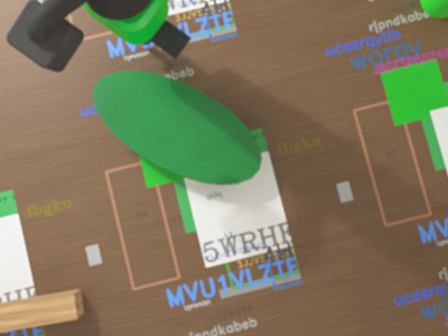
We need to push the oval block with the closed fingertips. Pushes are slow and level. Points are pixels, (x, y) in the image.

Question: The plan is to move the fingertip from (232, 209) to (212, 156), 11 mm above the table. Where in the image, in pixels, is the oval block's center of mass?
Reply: (177, 128)

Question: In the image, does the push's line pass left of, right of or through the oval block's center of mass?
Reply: Right of it

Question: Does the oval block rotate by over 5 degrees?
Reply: Yes
